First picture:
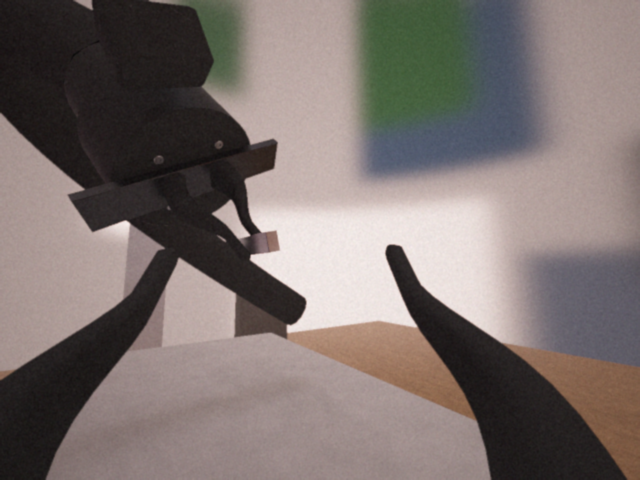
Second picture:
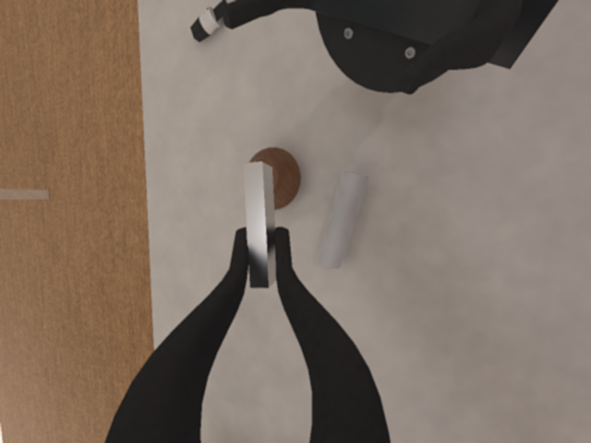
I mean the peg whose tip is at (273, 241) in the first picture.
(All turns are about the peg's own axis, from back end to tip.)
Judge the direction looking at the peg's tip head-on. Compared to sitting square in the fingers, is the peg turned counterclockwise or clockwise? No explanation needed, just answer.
clockwise
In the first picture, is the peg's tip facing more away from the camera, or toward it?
toward
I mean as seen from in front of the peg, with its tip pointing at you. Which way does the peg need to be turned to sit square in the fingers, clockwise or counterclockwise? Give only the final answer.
counterclockwise
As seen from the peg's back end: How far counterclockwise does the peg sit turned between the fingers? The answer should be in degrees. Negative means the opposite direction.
16.6
